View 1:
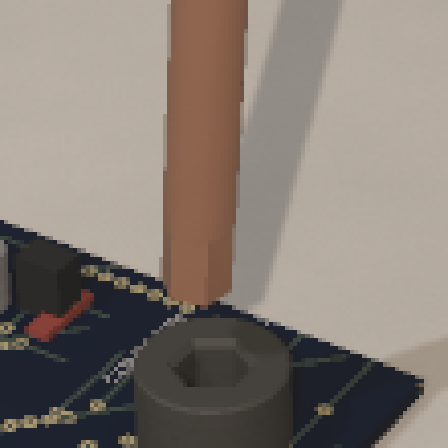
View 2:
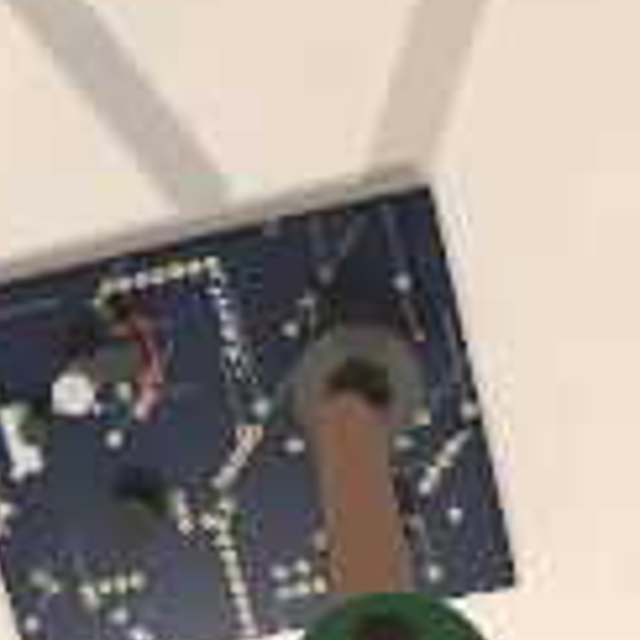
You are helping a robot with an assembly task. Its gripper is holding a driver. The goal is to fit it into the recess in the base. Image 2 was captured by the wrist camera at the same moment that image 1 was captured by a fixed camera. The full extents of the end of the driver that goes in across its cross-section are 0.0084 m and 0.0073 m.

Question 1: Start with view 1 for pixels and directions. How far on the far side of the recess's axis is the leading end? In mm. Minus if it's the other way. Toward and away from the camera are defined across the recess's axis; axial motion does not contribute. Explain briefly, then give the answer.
View 1: leading end at (196, 287), recess at (212, 362)
View 2: leading end at (345, 420), recess at (357, 389)
Let g be the gap along the axis, d the offset away from view 1's camera, and s the offset to the right in view 1
s ≈ -1.5 mm
In view 1 it looks 8.6 mm out along the axis: 0.79 g + 0.61 d = 8.6
In view 2 it looks -1.1 mm across the axis (right is positive): -0.81 d + 0.58 s = -1.1
Solving: g = 10.7 mm, d = 0.3 mm
Answer: 0.3
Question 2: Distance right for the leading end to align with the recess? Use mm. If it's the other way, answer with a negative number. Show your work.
Leading end at (196, 287), recess at (212, 362)
Gap along the axis ≈ 10.7 mm
Pushed straight in, it lands at (199, 361)
Its miss has a component of 13.2 px left
Scale that way ≈ 8.58 px/mm
Offset = 13.2 / 8.58 = 1.5 mm
Answer: 1.5
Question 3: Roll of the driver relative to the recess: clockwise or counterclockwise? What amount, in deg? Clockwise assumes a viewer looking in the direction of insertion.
Clockwise, 12°
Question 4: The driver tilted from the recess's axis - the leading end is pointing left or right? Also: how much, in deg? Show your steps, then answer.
Leading end at (196, 287)
30 mm back along its center line: (206, 73)
If it were straight, that would be at (186, 65)
The difference has a component of 18.9 px right
At about 9.25 px/mm, that's 18.9 / 9.25 = 2.0 mm
Its rear end leans asin(2.0 / 30) = 4° that way, so its leading end points left
Answer: Left, 4°
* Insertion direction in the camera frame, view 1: [0.02, 0.78, 0.63]
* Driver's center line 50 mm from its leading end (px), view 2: (368, 556)
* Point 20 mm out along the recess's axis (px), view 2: (352, 435)
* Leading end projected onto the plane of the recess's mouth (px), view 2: (349, 396)
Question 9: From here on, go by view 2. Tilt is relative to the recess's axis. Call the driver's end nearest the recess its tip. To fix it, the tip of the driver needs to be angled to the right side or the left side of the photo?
It needs to be angled to the right side.
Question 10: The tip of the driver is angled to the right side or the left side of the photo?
It is angled to the left side.
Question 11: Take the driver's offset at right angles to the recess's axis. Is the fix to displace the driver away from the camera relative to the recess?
No
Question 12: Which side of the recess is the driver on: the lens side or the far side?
the far side
